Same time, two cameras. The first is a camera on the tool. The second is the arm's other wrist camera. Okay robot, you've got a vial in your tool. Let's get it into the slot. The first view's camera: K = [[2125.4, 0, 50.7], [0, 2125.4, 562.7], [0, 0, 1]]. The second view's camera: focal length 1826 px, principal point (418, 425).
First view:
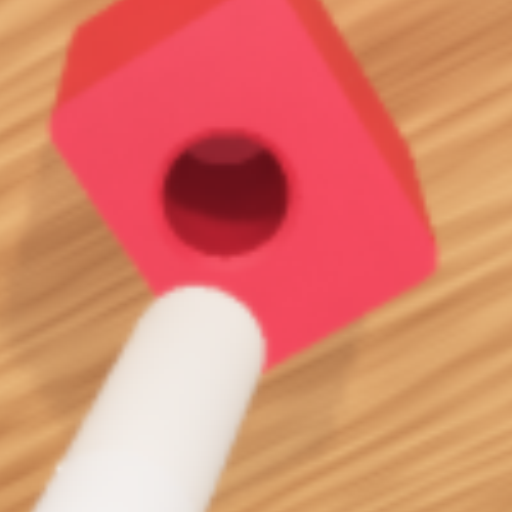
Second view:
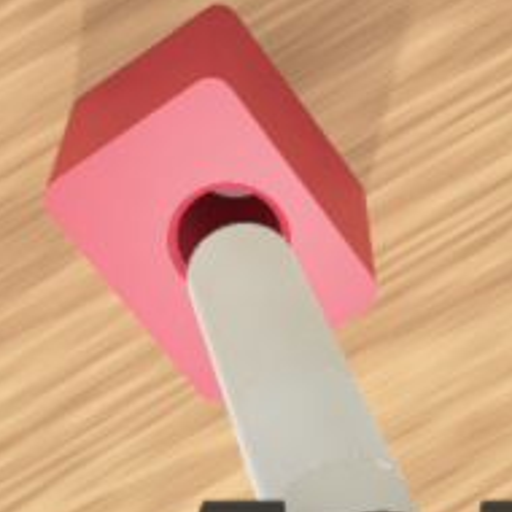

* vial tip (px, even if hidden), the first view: (200, 346)
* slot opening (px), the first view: (225, 200)
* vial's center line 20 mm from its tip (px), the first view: (172, 405)
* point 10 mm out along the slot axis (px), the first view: (225, 222)
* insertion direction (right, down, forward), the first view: [0.07, -0.47, 0.88]
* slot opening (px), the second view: (229, 241)
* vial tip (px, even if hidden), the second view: (241, 274)
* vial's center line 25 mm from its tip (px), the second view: (267, 337)
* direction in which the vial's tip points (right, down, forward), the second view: [-0.24, -0.45, 0.86]
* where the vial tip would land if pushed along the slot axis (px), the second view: (245, 194)
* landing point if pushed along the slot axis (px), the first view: (202, 255)
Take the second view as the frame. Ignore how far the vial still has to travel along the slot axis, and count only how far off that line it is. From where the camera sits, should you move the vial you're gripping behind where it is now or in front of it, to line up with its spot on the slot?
Behind
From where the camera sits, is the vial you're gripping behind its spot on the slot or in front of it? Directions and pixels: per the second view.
In front
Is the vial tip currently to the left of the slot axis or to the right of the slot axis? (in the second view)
right
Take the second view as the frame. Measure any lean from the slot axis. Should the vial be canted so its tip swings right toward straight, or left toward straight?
Right
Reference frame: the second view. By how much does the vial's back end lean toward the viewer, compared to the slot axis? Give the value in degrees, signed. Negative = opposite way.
+1
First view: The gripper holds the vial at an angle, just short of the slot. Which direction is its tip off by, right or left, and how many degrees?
Right, 10 degrees
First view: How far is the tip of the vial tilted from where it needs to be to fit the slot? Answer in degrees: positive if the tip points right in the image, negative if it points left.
+10°
